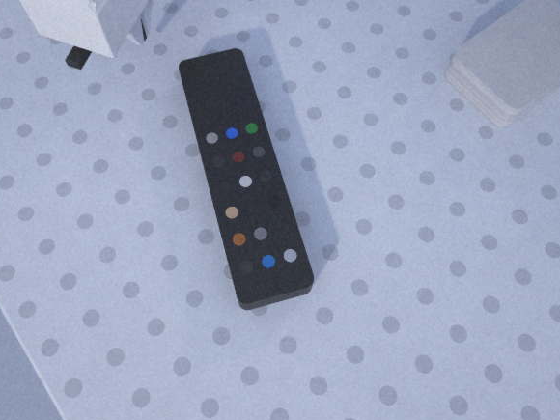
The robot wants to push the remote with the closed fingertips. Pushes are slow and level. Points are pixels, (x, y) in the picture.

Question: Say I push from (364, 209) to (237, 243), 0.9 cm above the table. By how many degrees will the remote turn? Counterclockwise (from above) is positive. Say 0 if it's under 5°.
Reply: -24
